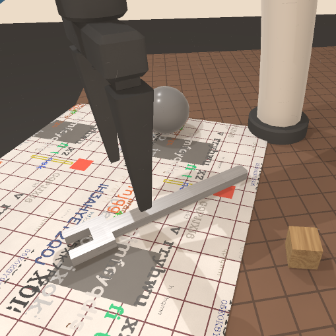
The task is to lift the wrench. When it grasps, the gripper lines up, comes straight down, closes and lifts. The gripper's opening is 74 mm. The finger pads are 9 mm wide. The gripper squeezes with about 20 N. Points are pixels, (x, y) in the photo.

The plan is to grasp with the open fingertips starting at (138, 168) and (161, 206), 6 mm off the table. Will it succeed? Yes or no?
No
